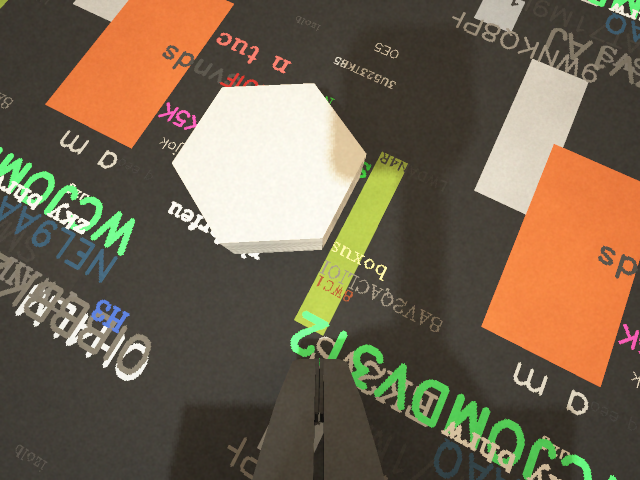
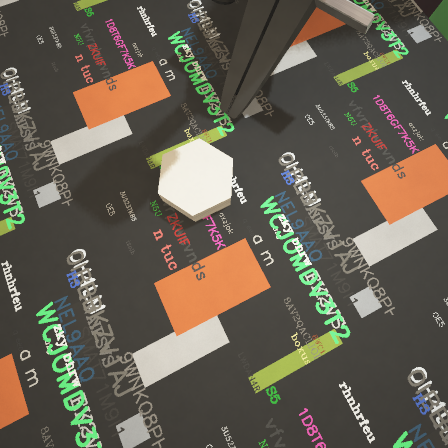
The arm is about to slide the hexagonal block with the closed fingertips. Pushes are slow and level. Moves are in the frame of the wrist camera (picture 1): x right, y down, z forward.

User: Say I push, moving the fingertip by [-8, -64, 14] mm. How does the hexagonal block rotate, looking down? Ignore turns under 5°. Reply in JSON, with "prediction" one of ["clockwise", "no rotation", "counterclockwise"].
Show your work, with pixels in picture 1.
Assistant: The push goes from [319, 363] to [294, 155].
In picture 1, it goes mostly up.
The center of mass is at [273, 170].
The push's line passes right of the center of mass.
Pushing up, right of the center of mass, turns it counterclockwise.
Answer: {"prediction": "counterclockwise"}

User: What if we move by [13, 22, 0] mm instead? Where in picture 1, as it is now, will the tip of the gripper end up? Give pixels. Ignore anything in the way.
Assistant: [363, 438]

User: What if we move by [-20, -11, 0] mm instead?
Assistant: [250, 323]
